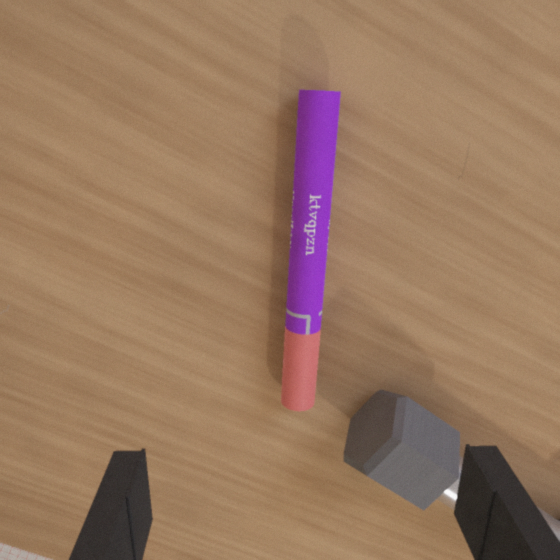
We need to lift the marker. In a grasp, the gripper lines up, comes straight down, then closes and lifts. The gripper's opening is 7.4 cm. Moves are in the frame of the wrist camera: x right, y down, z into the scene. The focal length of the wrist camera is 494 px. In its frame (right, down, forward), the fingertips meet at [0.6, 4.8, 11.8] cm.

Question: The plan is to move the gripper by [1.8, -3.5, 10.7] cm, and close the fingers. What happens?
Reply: It's held firmly, and lifts cleanly.

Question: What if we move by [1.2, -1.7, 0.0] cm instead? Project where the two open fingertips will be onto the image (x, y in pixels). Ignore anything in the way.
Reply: [199, 411] and [508, 407]

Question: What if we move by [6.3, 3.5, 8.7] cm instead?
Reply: [357, 481] and [533, 478]
